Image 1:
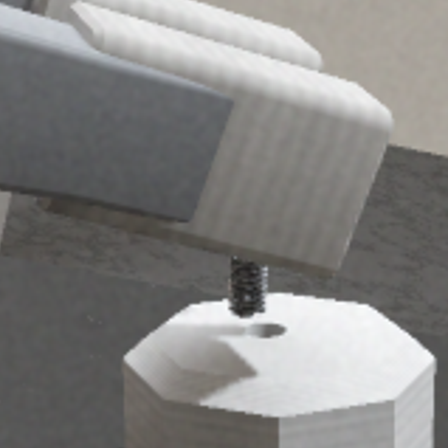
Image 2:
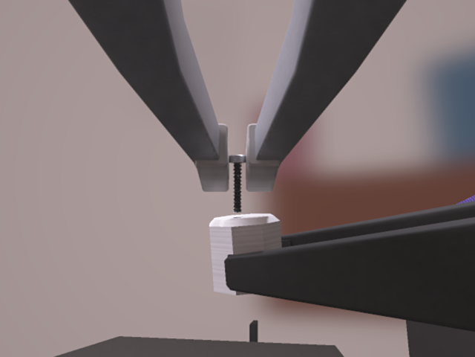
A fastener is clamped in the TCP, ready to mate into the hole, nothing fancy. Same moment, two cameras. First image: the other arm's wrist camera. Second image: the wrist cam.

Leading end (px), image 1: (247, 311)
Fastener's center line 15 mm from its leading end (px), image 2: (237, 165)
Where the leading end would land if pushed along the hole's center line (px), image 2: (237, 217)
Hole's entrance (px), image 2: (238, 217)
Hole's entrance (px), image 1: (264, 330)
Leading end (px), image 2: (237, 212)

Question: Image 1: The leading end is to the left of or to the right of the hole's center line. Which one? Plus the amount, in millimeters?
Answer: Left, 1.3 mm

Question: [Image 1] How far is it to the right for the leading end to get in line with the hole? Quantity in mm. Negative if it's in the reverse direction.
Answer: +1.3
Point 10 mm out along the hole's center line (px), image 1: (264, 205)
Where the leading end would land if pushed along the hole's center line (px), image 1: (247, 331)
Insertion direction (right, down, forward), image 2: [0.07, 1.00, -0.02]
